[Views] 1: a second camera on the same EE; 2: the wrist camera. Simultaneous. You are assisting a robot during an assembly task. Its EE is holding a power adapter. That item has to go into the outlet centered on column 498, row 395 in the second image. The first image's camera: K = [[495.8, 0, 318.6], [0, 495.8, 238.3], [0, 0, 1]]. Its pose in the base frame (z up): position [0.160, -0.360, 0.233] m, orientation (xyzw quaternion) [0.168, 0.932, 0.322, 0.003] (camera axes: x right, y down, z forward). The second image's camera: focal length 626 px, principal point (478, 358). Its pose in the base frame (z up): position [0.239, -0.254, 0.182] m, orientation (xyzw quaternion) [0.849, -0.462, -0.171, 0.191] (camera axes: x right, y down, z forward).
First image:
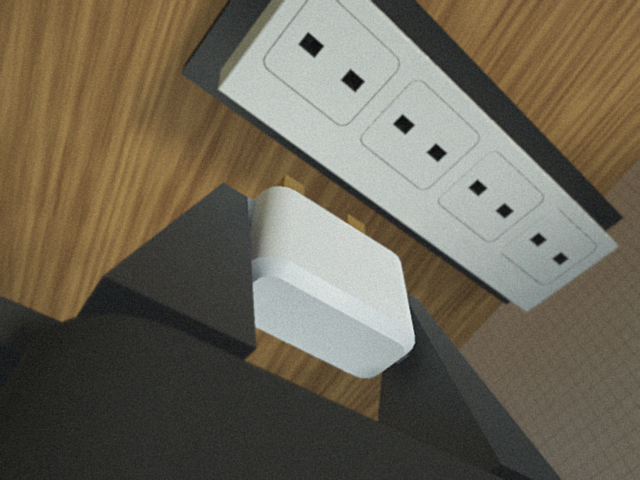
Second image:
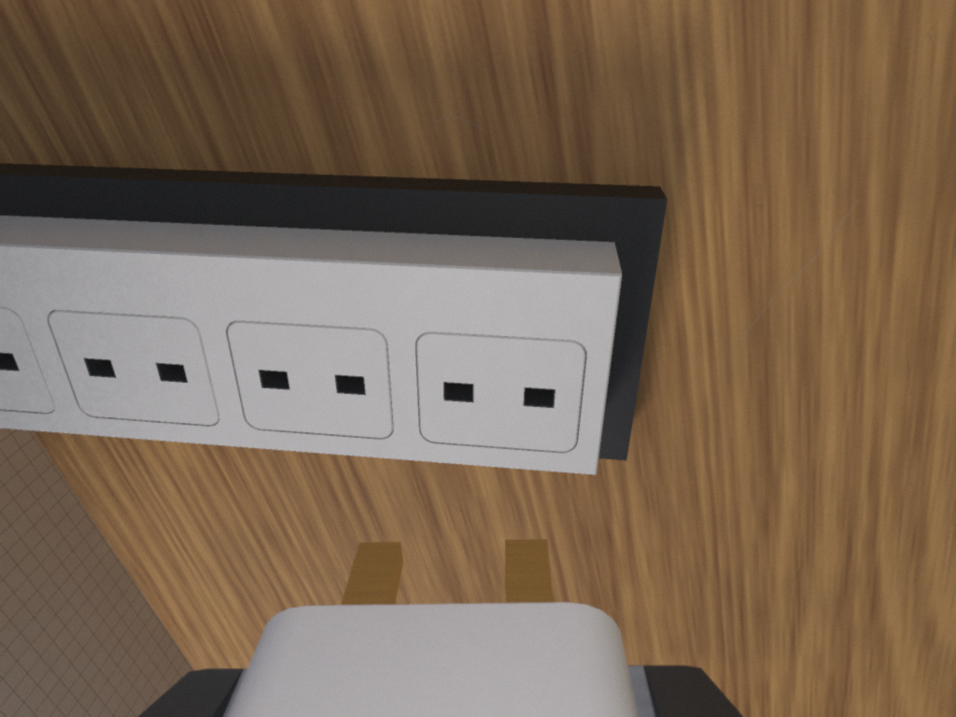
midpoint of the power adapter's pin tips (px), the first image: (322, 203)
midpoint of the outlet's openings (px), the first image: (332, 63)
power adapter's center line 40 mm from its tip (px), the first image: (321, 302)
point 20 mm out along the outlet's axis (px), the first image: (339, 81)
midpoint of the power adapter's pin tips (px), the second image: (453, 548)
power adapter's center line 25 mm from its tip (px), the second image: (438, 698)
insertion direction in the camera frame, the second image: [0.11, -0.48, 0.87]
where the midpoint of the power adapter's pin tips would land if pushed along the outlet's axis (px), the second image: (496, 329)
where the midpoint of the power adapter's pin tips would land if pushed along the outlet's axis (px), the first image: (302, 103)

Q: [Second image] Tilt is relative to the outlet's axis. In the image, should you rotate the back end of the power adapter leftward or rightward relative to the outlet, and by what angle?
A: Leftward, 4°

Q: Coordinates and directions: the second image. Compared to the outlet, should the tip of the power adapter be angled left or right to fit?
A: Right.

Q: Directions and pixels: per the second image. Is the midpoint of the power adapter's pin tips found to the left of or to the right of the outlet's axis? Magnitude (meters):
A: left, 0.0035 m

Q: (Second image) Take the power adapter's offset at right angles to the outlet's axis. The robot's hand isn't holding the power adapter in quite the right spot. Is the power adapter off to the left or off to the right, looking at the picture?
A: It's off to the left.

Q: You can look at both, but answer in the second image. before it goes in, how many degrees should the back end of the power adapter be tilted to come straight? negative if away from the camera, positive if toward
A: -5°

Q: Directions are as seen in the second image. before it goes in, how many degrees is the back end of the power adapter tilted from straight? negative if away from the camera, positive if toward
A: +5°

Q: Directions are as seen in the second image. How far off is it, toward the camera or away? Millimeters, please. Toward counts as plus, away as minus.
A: +19.7 mm

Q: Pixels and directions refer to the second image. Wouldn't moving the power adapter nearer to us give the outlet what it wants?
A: No

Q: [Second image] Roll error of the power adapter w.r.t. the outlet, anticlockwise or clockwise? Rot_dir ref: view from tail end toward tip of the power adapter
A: anticlockwise

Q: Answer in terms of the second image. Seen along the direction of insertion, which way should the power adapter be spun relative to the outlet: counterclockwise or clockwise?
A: It should be spun clockwise.

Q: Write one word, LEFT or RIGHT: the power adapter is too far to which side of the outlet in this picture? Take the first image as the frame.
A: LEFT
